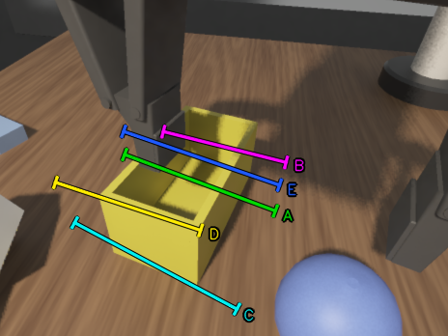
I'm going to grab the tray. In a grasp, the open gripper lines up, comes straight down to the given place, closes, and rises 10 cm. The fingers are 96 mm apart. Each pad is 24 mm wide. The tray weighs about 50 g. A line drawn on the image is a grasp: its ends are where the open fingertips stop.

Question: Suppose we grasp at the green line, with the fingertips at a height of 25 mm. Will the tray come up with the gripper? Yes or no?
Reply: Yes
